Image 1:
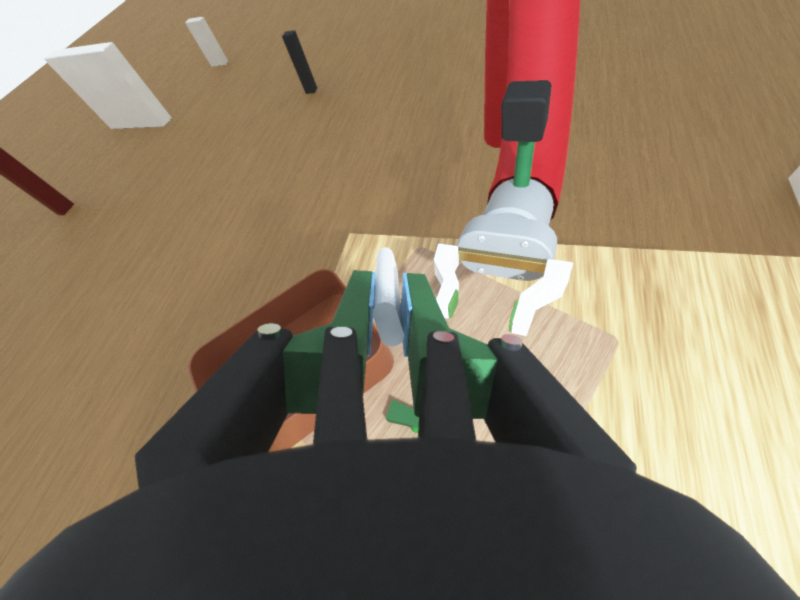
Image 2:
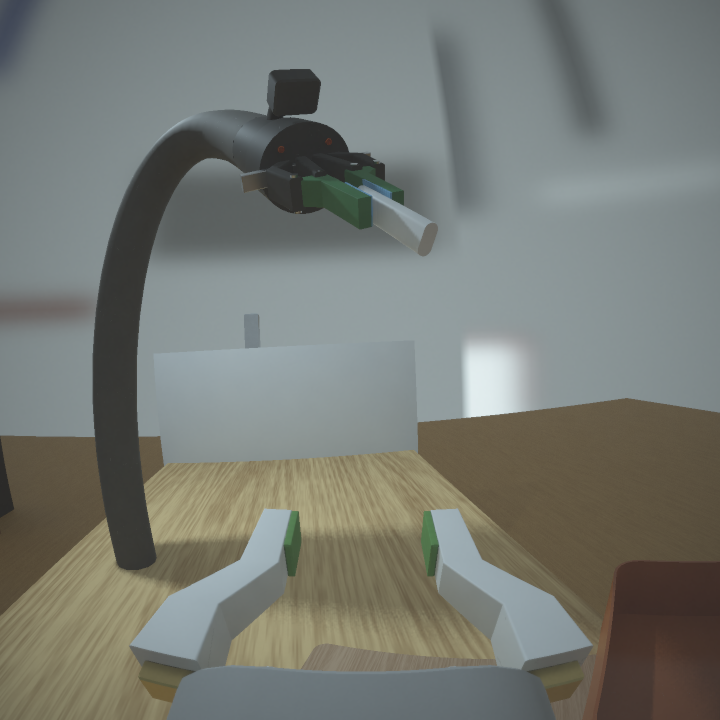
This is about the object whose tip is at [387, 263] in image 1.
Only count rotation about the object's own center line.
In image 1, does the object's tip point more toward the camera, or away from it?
Away
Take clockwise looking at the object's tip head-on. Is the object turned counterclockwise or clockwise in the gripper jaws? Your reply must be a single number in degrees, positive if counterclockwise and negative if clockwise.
-19
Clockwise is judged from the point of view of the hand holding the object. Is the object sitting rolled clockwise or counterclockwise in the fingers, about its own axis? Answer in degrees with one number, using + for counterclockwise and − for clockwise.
19
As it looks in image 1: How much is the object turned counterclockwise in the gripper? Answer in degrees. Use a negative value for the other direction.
19
